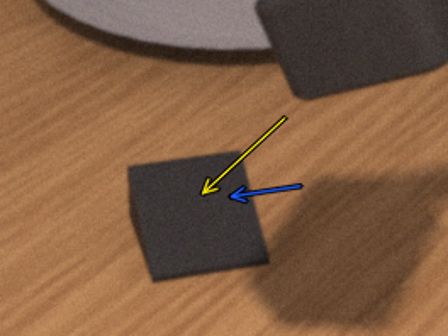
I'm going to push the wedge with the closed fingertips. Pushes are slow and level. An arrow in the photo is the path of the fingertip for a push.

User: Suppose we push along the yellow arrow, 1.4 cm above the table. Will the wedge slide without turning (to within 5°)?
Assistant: No.
